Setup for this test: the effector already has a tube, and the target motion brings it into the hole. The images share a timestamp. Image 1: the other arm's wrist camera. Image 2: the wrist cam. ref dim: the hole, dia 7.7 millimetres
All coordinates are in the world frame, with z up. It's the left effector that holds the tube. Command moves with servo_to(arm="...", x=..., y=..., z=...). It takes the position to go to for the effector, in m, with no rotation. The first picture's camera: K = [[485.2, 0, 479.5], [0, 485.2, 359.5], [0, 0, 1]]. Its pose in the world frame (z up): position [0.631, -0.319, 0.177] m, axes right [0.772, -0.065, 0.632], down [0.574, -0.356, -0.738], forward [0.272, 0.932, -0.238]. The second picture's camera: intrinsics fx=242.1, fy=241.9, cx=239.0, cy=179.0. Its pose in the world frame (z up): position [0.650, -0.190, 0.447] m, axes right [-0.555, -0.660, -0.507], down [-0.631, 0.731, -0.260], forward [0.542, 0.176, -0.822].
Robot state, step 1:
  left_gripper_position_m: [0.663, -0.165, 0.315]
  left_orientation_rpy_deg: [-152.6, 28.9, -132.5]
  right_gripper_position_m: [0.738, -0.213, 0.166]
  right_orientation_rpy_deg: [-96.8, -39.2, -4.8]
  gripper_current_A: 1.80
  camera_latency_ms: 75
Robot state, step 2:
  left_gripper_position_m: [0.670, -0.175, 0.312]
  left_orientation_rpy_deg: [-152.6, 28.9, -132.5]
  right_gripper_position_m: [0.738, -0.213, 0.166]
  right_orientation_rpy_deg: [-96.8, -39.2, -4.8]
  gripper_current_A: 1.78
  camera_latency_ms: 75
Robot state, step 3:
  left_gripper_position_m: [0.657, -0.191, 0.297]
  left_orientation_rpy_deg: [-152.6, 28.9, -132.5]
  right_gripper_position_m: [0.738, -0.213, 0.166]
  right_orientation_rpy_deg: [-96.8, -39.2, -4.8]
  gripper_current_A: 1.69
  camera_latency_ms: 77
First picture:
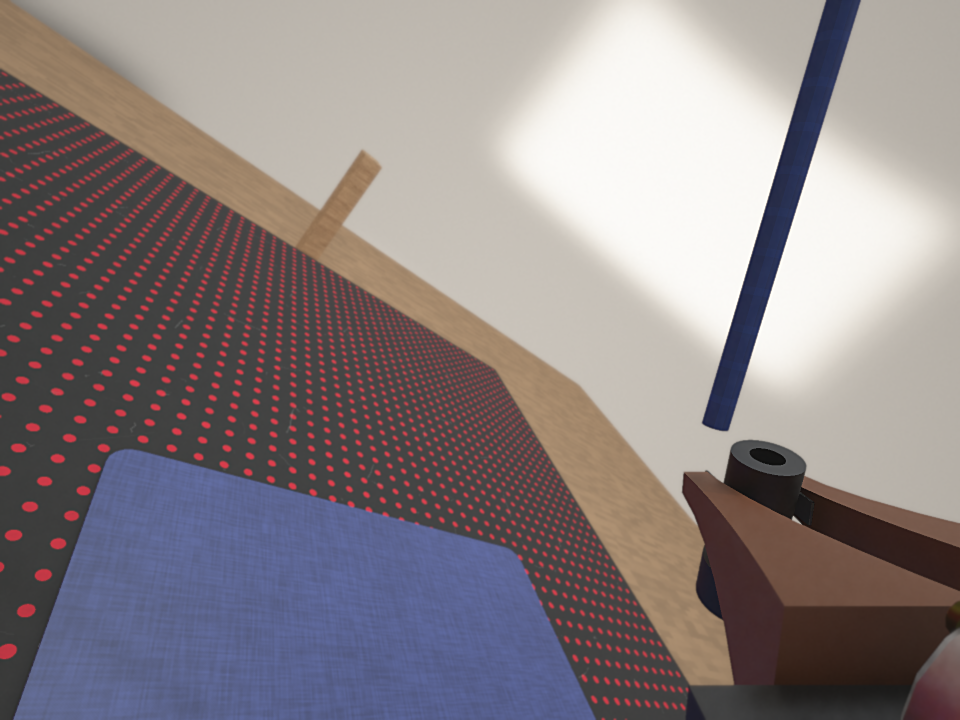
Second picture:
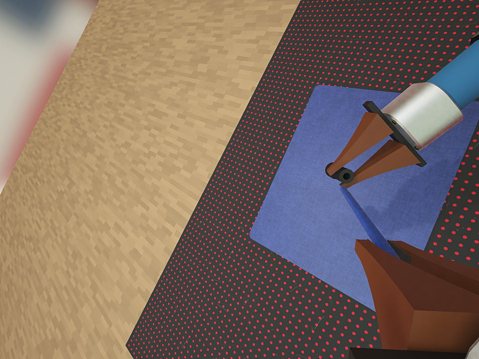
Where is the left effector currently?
[0.657, -0.191, 0.297]

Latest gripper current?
1.69 A
